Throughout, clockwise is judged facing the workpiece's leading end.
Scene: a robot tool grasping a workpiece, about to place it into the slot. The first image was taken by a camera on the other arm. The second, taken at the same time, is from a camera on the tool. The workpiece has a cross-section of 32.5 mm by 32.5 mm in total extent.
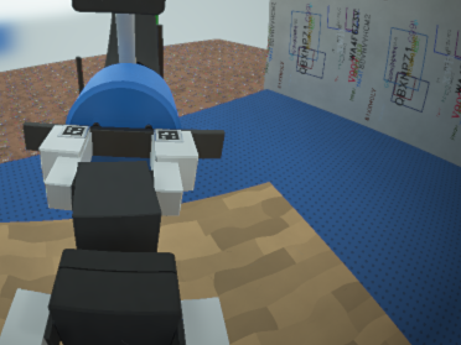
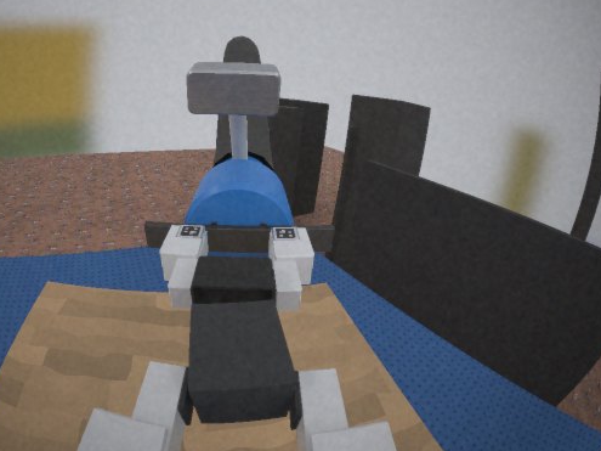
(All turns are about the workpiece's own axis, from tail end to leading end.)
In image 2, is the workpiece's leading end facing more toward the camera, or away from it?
away
